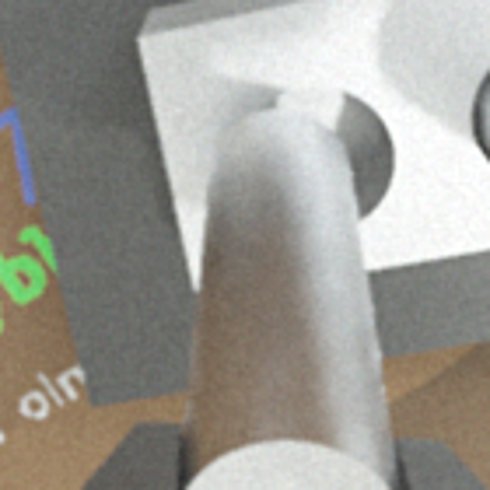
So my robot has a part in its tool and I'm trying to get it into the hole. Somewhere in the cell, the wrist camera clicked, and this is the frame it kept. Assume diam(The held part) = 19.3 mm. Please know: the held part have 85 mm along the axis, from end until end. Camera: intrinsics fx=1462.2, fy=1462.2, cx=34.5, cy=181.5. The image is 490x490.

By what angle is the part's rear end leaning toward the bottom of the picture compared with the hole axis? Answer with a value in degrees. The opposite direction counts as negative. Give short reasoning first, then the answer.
Tip at (278, 176)
50 mm back along its center line: (283, 346)
If it were straight, that would be at (289, 299)
The difference has a component of 48.6 px toward the bottom of the picture
At about 8.95 px/mm, that's 48.6 / 8.95 = 5.4 mm
Its rear end leans asin(5.4 / 50) = 6° that way, so its tip points toward the top of the picture
Answer: +6
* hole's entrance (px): (318, 161)
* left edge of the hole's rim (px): (240, 159)
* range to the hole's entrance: 21.2 cm
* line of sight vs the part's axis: 21°
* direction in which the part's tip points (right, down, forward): [0.14, -0.36, 0.92]
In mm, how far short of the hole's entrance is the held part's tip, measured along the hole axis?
Can't tell exactly when looking along the axis: about 0 to 18 mm. A side view would help.
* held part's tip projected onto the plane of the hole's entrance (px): (277, 160)
